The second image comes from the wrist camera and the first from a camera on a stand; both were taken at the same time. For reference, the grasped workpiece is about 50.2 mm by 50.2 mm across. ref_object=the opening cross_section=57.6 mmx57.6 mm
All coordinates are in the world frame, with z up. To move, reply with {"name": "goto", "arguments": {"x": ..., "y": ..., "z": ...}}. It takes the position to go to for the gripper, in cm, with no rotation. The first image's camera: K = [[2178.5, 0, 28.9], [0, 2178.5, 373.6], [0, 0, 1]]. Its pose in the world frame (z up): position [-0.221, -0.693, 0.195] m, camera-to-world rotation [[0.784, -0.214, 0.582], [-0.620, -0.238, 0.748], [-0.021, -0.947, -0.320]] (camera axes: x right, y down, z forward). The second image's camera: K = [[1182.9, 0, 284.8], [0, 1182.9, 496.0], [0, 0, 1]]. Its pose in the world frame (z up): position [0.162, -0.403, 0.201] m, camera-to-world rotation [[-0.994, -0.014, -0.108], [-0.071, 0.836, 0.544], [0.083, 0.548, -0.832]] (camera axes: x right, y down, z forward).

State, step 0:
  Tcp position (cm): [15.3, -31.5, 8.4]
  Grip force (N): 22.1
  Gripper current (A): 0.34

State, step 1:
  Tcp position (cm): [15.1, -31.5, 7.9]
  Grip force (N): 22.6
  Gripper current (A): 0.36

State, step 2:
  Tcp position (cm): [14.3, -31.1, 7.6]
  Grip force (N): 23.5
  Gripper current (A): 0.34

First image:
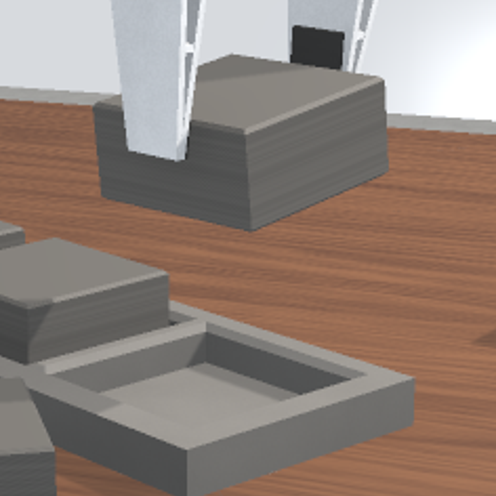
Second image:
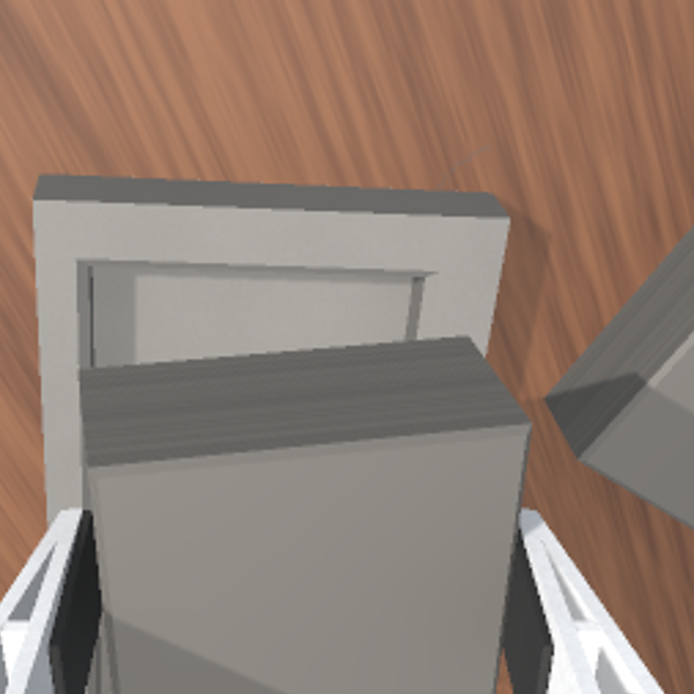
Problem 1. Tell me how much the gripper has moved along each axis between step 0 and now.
[-1.0, 0.4, -0.8]
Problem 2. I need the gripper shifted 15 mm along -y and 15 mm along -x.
{"name": "goto", "arguments": {"x": 12.8, "y": -32.6, "z": 7.6}}
